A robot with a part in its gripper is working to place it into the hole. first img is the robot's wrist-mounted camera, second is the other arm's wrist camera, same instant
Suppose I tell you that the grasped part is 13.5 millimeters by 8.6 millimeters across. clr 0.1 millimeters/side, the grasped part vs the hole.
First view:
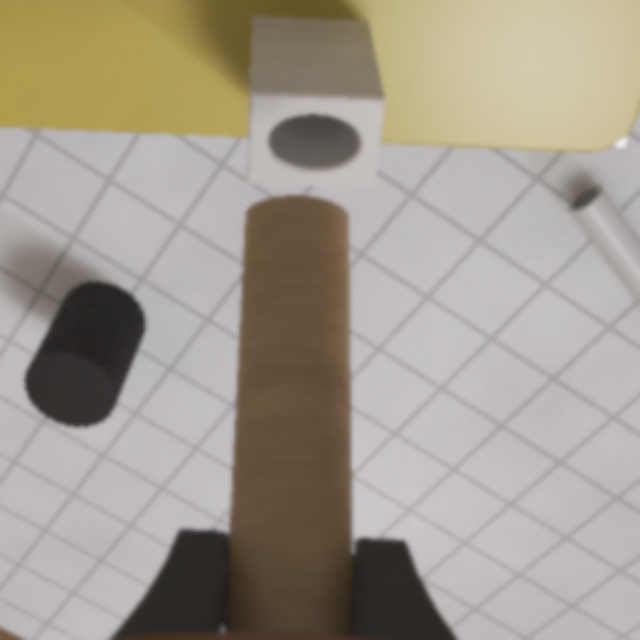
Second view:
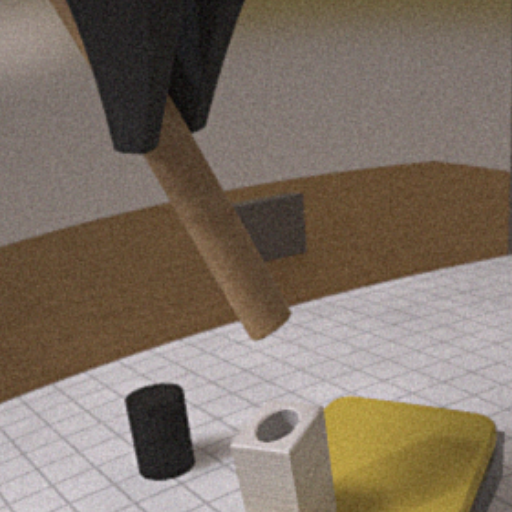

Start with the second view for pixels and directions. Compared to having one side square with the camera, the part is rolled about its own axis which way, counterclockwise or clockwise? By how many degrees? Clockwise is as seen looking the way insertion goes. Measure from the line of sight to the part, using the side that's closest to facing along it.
34° clockwise
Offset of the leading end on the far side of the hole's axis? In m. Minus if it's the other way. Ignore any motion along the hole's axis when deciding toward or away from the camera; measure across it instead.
0.002
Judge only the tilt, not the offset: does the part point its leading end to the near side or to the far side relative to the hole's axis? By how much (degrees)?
12° to the near side
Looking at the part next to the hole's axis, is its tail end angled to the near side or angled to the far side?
far side
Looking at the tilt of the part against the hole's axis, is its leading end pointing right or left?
right
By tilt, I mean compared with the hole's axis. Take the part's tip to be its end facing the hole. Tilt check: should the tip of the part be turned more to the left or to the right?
left
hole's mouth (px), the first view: (313, 143)
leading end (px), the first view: (297, 213)
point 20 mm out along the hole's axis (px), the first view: (318, 209)
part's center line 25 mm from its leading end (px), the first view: (293, 381)
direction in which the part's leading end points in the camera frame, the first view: [0.04, -0.86, 0.52]
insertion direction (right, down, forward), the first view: [0.01, -0.60, 0.80]
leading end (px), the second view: (272, 327)
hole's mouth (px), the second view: (277, 424)
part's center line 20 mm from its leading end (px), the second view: (226, 246)
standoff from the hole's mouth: 0.023 m
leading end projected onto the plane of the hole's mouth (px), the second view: (287, 417)
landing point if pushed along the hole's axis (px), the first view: (293, 135)
